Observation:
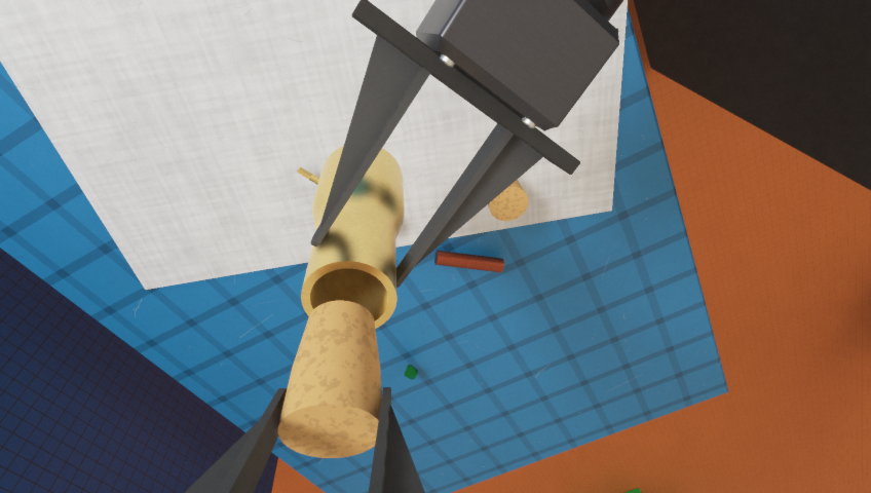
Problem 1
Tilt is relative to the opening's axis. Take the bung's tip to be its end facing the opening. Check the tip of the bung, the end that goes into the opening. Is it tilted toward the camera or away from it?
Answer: Toward the camera
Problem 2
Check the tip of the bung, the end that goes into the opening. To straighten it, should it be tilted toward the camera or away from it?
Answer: Away from it
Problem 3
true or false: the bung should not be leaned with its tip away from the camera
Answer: false
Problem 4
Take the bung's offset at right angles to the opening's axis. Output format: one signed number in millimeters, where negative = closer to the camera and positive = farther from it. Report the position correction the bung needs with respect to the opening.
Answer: -2.3
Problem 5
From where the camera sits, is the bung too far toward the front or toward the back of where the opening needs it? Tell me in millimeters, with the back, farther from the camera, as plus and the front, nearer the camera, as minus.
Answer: +2.3 mm
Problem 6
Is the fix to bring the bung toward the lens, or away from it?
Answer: Toward the lens, 2.3 mm.
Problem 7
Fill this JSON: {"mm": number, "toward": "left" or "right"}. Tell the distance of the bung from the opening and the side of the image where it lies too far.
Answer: {"mm": 1.8, "toward": "left"}
